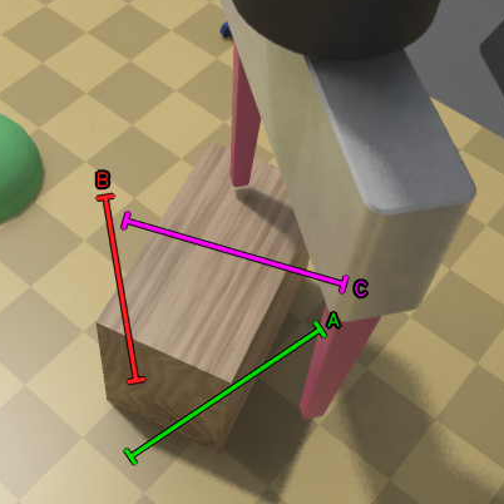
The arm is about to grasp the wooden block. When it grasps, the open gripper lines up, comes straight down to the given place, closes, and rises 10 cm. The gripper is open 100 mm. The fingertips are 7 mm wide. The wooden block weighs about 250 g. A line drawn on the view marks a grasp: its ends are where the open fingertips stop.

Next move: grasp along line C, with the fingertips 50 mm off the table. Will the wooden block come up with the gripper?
Yes.
